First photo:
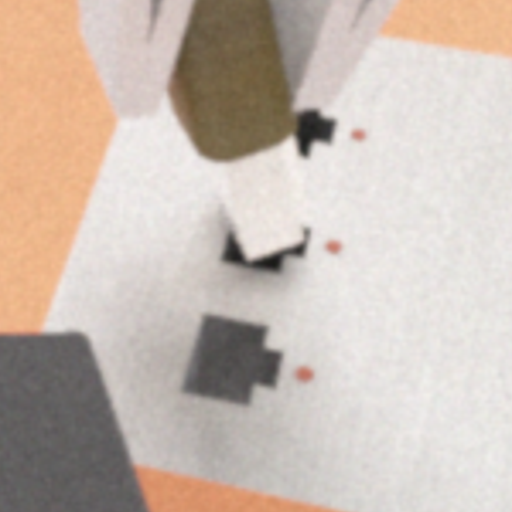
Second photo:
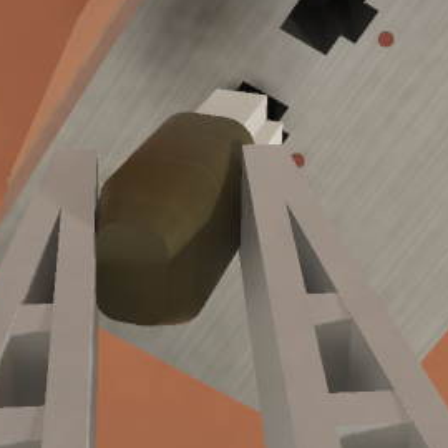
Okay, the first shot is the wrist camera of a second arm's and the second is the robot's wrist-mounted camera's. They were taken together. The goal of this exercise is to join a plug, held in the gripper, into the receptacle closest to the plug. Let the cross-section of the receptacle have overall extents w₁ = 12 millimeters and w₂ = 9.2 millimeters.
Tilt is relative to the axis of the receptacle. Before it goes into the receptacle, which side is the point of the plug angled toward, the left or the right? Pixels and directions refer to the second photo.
It's angled toward the right.
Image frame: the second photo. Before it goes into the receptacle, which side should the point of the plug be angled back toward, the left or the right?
It should be angled back toward the left.
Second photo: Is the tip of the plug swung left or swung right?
It's swung right.
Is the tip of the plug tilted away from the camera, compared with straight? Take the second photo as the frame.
Yes
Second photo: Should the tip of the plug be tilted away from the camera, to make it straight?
No
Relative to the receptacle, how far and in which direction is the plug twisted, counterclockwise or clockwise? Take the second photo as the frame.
It's twisted 30.2° counterclockwise.
